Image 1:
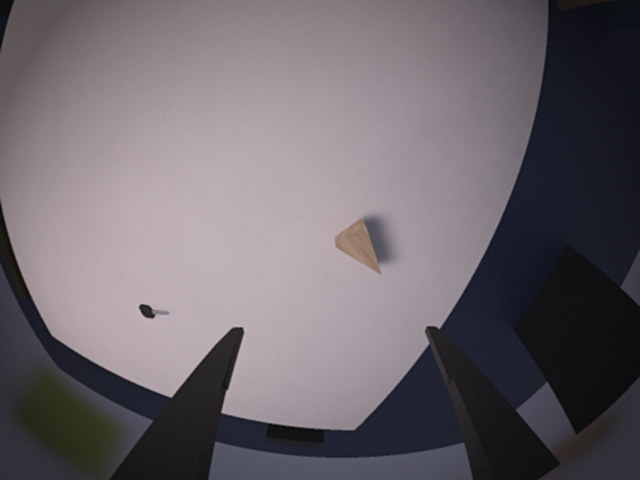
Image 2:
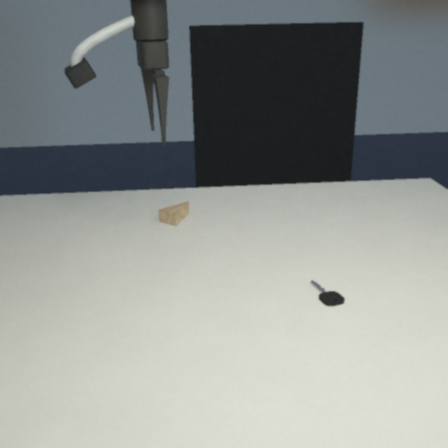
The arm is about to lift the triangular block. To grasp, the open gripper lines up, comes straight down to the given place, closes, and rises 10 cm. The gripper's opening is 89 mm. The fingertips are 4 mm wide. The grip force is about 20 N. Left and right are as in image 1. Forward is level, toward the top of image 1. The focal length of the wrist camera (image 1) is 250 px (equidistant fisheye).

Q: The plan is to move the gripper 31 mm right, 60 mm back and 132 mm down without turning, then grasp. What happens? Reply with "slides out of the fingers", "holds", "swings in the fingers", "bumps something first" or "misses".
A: misses

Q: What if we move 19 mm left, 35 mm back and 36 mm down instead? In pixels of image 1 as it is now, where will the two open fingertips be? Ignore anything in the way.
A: [238, 324] and [368, 327]

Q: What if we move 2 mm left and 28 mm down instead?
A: [252, 293] and [407, 294]
